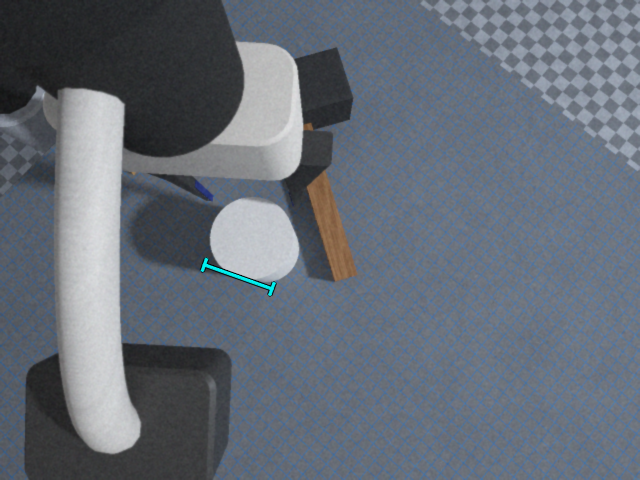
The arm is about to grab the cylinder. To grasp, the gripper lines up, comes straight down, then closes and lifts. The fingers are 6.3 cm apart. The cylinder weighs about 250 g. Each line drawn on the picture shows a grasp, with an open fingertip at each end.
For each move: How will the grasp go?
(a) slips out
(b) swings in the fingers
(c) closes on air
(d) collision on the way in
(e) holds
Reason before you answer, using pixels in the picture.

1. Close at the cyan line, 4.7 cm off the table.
Open fingertips: (204, 264) and (271, 288)
Way in: clear.
The fingers overlap it by 3.4 cm from their tips.
They meet a corner or a slope.
That's too steep for friction to hold.
Answer: a
